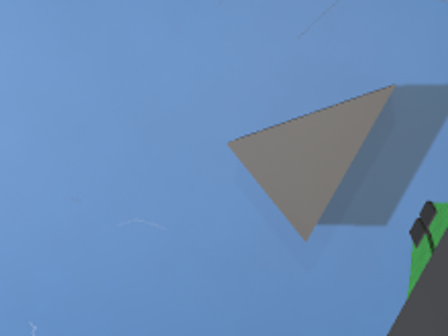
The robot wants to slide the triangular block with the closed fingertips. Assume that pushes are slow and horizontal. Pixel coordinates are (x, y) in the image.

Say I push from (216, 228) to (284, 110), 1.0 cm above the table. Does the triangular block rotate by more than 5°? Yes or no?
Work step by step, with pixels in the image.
In the image, it goes mostly up.
The center of mass is at (312, 152).
The push's line passes left of the center of mass.
Pushing up, left of the center of mass, turns it clockwise.
Answer: Yes
